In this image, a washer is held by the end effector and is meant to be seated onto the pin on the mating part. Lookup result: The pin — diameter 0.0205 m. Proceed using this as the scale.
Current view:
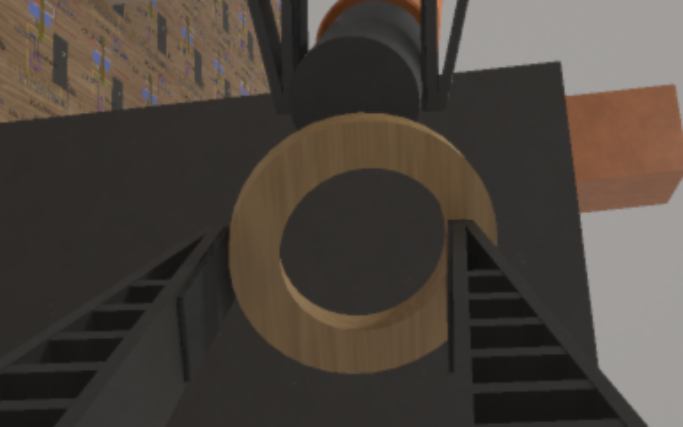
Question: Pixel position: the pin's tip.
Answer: (354, 100)
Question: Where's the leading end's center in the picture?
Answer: (363, 238)
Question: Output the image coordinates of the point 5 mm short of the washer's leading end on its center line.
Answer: (367, 249)
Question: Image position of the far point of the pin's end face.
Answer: (335, 160)
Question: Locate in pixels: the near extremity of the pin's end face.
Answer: (373, 39)
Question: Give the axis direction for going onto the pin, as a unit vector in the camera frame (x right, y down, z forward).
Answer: [-0.07, -0.25, 0.97]
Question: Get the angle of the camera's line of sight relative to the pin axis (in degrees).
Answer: 14 degrees
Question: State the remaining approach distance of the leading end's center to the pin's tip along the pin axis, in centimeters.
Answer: Unclear from nearly end-on: roughly 0.00 to 1.30 cm. A look from the side would help.
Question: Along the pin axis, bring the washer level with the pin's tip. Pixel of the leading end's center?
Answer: (366, 224)
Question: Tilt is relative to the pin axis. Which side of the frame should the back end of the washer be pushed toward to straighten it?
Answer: Left
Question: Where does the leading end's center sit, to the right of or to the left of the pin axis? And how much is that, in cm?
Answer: Right, 0.79 cm
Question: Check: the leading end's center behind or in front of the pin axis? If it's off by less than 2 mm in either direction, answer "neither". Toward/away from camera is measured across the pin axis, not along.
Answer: Behind
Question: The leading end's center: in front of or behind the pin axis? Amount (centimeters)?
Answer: Behind, 1.91 cm
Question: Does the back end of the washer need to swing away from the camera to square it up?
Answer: Yes
